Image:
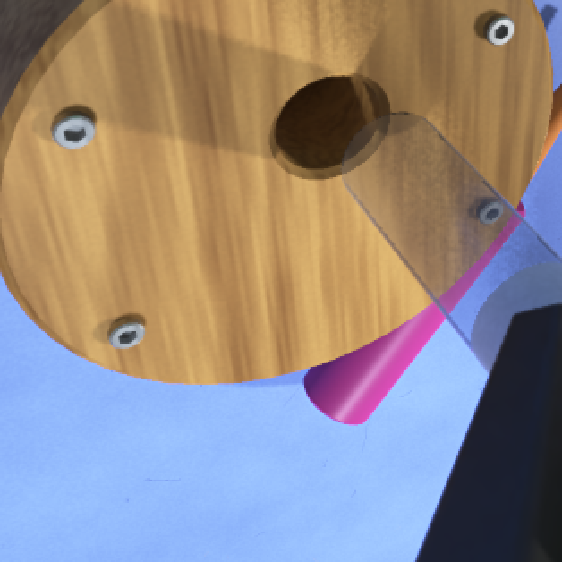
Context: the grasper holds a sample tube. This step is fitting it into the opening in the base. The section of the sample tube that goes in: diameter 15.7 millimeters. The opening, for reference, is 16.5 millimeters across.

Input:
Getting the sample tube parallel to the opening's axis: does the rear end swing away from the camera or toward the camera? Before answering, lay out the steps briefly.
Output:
If it were straight, the sample tube would be seen about 43° from end-on
It's seen about 39° from end-on
Its rear end leans 43 - 39 = 4° toward the camera, so its leading end points away from the camera
Answer: away
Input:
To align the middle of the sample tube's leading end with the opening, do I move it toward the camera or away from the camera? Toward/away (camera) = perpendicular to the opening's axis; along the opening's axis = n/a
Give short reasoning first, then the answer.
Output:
Leading end at (389, 156), opening at (332, 127)
Gap along the axis ≈ 7.4 mm
Pushed straight in, it lands at (368, 129)
Its miss has a component of 23.1 px away from the camera
Scale that way ≈ 5.09 px/mm
Offset = 23.1 / 5.09 = 4.5 mm
Answer: toward
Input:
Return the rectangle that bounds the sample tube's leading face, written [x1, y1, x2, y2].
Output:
[343, 113, 432, 197]
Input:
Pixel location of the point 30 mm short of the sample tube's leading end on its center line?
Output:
(486, 268)
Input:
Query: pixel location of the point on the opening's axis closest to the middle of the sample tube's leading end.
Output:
(352, 154)
